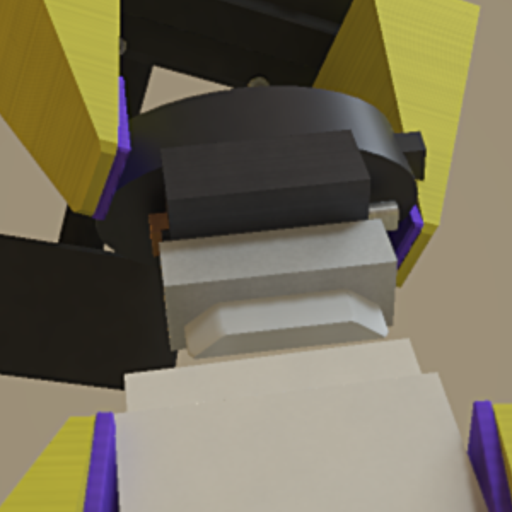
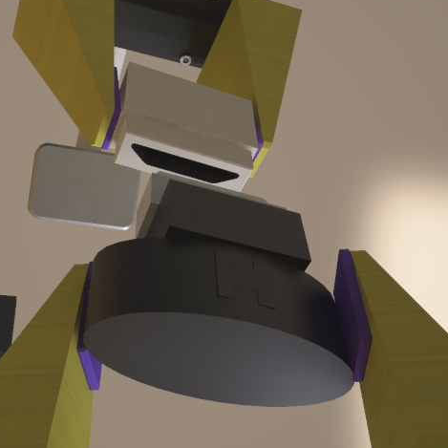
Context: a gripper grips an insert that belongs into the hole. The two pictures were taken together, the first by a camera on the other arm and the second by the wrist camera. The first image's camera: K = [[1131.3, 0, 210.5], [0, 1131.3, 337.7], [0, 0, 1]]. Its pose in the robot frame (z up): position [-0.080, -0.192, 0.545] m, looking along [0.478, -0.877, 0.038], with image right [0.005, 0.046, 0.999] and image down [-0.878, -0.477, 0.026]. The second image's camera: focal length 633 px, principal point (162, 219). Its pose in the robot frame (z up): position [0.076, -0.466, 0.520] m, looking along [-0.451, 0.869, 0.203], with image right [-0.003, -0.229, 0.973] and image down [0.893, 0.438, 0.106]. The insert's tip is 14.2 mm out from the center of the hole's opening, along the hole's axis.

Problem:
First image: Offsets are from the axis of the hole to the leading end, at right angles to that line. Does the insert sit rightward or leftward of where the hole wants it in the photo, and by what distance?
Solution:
Rightward, 4.2 mm

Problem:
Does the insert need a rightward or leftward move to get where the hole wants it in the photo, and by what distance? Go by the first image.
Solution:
Leftward, 4.2 mm

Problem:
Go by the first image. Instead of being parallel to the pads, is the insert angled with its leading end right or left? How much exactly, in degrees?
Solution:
Left, 1°

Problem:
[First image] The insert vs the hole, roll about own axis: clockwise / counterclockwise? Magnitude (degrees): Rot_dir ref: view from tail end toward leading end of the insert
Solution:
Counterclockwise, 1°

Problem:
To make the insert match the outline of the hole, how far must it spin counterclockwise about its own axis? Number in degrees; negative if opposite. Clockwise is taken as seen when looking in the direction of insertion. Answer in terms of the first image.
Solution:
-1

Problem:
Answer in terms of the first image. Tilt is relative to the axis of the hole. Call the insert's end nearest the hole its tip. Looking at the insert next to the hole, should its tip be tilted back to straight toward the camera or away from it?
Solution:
Its tip should be tilted back away from the camera.

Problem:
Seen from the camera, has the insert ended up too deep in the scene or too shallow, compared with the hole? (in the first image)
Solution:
Too deep

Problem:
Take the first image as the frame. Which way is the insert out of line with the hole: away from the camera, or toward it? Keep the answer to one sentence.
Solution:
It is out of line away from the camera.

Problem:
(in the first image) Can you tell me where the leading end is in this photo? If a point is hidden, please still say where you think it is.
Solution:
(289, 338)

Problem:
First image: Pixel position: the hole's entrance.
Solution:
(268, 385)

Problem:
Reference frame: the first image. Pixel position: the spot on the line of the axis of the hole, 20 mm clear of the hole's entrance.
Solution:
(248, 287)

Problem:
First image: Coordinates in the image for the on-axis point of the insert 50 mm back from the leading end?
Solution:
(245, 158)

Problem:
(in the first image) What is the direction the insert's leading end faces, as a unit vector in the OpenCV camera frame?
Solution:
[0.10, 0.64, -0.76]

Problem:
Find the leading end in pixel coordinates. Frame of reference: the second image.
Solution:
(209, 190)

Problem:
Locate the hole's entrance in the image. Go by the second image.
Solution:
(183, 166)

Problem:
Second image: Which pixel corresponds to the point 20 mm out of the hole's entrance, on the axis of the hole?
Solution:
(183, 216)

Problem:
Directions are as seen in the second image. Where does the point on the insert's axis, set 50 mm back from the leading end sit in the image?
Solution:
(222, 352)

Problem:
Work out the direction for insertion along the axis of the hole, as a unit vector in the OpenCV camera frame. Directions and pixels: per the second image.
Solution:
[0.02, -0.69, 0.73]

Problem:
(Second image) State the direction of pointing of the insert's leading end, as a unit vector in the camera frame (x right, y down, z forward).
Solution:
[0.01, -0.65, 0.76]

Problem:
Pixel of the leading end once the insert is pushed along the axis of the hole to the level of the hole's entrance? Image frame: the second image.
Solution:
(208, 156)

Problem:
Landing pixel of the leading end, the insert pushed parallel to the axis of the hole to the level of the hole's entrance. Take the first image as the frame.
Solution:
(306, 409)

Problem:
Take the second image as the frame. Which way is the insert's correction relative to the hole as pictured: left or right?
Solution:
Left

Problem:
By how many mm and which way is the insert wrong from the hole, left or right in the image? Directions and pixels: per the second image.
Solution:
6.7 mm right
